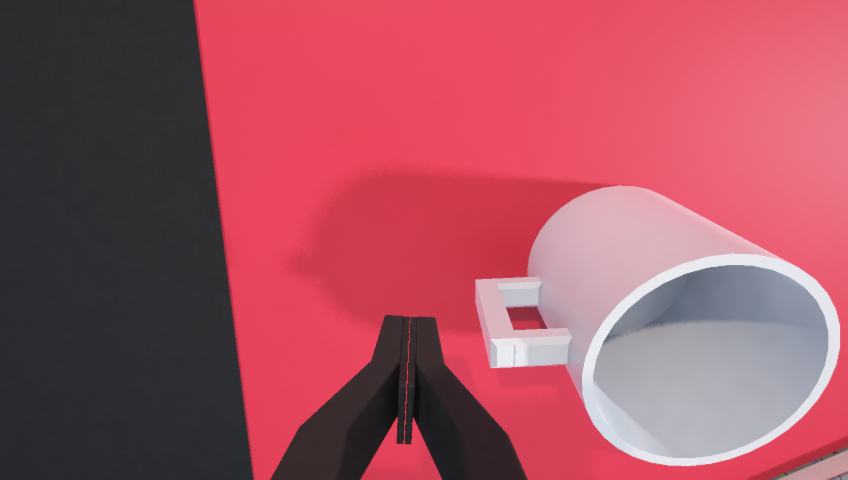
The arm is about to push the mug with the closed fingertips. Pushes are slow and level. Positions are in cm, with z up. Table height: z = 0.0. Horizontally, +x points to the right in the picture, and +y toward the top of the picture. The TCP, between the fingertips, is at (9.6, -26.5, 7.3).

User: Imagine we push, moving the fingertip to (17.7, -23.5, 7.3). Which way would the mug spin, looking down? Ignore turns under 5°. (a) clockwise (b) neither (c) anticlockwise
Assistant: a

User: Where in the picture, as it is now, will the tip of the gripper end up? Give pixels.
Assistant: (665, 259)

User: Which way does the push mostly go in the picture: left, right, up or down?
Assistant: right

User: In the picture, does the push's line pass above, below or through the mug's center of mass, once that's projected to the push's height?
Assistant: Above it

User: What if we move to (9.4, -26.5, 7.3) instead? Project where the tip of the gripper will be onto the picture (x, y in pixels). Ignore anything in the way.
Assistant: (400, 342)

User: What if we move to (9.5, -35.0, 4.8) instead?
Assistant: (409, 474)

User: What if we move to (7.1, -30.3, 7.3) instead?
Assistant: (339, 432)

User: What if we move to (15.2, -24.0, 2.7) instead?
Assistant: (547, 227)

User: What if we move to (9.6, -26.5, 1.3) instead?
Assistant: (412, 268)

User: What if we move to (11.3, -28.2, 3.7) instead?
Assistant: (452, 328)

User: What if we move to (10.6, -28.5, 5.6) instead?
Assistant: (436, 362)

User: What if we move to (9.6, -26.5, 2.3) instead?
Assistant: (412, 277)
